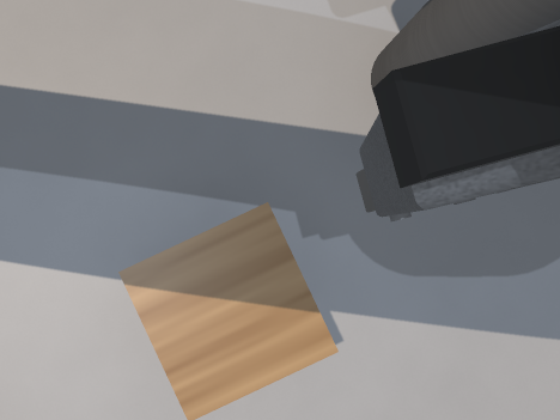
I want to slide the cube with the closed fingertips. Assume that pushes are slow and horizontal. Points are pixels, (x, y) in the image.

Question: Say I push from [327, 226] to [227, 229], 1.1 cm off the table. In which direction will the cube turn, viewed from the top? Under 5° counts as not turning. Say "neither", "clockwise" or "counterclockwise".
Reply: counterclockwise
